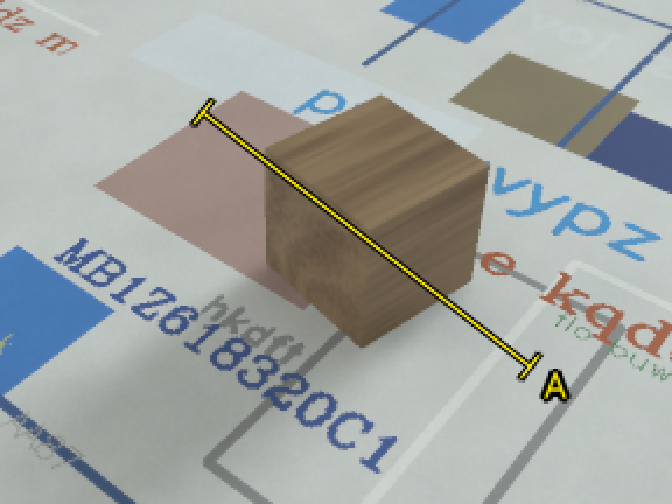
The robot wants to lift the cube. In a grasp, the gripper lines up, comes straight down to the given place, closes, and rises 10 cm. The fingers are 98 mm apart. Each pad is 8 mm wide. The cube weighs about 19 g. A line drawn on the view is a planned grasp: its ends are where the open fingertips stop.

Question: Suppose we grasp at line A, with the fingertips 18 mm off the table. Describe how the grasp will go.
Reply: It's held firmly, and lifts cleanly.
